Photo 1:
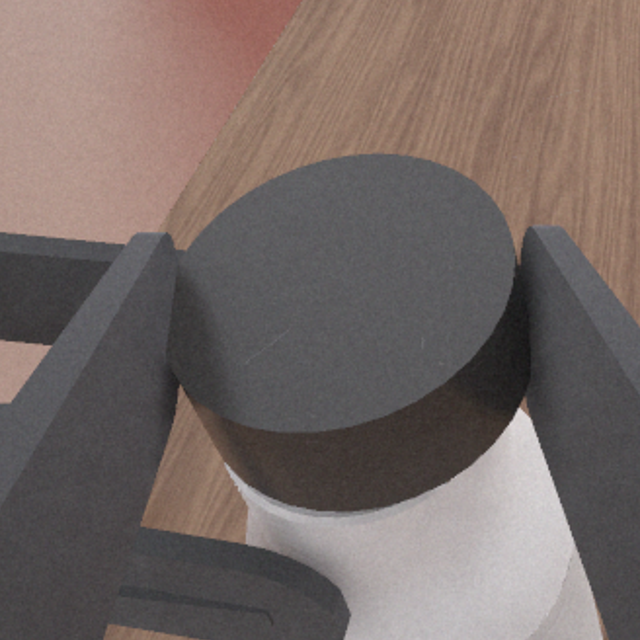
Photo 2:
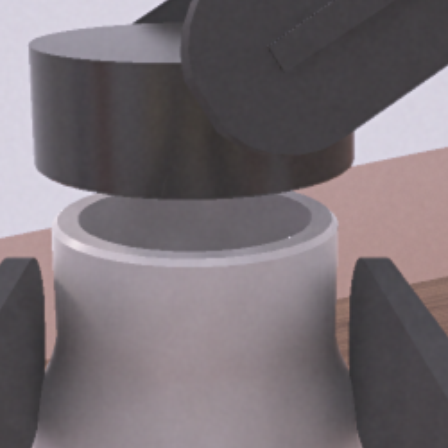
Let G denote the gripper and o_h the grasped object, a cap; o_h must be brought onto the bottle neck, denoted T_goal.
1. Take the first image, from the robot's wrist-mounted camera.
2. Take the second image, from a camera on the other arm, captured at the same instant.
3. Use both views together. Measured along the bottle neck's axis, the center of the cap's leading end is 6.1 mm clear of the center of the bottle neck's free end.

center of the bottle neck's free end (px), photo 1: (354, 392)
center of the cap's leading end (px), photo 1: (366, 361)
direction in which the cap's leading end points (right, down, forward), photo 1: [0.23, 0.73, 0.65]
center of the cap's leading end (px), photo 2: (194, 158)
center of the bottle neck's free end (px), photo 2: (194, 214)
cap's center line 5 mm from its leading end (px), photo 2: (193, 116)
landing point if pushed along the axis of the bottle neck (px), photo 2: (194, 207)
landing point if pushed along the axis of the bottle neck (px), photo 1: (378, 393)
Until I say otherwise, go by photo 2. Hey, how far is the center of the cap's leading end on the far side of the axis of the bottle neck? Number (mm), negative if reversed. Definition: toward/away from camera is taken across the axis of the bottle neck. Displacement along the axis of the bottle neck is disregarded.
3.0
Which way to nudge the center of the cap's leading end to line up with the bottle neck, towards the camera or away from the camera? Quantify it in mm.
towards, 3.0 mm
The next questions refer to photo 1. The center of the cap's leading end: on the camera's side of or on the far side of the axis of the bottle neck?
camera's side
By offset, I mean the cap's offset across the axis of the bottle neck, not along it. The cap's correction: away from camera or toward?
Away from the camera.
